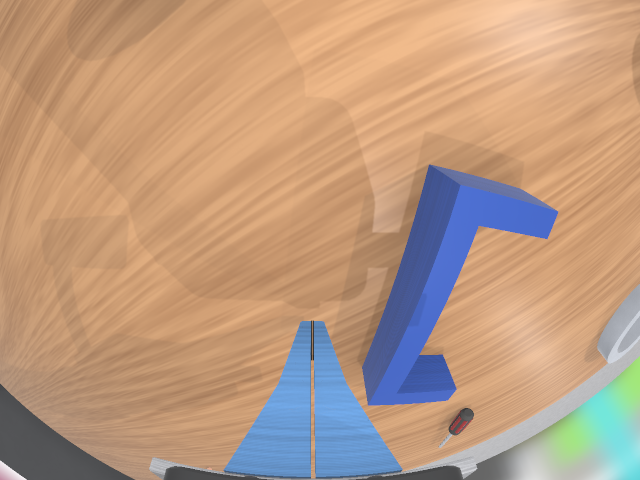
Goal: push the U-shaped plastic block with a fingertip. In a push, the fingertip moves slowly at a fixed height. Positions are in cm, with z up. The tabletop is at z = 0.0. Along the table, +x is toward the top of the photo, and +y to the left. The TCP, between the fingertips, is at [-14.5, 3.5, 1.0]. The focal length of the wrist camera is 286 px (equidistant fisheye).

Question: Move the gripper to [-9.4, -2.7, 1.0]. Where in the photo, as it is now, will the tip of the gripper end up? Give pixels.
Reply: [444, 237]

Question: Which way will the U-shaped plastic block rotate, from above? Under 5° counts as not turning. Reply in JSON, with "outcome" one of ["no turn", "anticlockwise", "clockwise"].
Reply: {"outcome": "clockwise"}

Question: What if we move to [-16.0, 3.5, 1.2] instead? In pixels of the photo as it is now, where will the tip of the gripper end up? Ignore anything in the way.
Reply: [312, 344]

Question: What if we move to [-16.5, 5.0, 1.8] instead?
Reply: [284, 358]

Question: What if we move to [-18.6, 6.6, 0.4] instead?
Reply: [265, 361]
